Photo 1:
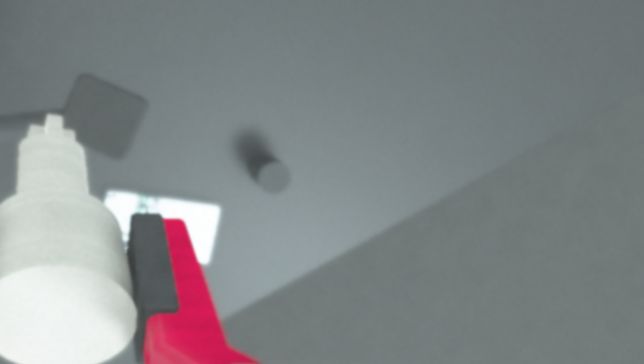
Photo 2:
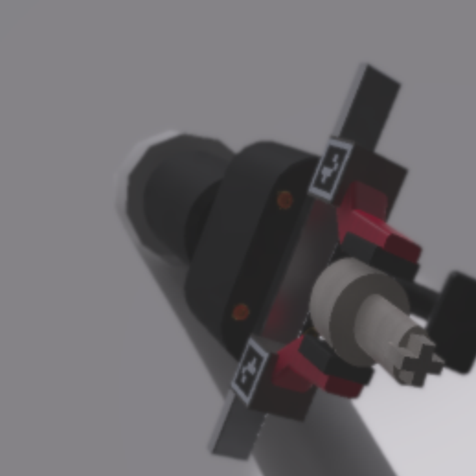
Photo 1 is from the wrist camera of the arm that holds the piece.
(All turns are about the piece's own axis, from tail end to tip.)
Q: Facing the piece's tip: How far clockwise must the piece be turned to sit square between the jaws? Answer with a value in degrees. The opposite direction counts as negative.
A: 10
